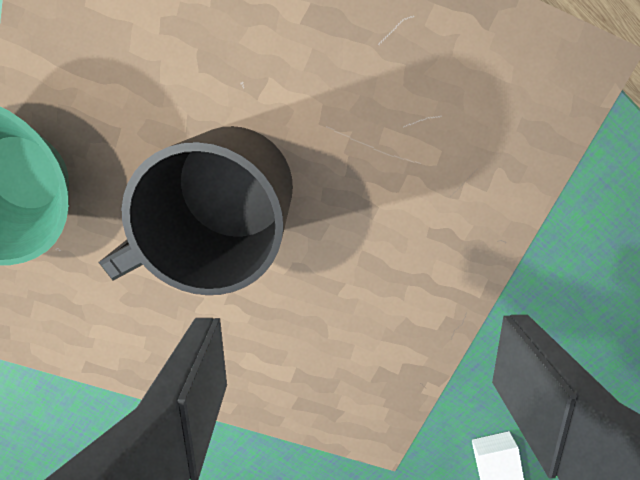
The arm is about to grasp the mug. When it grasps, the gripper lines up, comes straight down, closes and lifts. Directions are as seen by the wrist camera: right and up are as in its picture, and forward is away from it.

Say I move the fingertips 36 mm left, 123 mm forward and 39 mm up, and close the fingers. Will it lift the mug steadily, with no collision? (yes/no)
yes
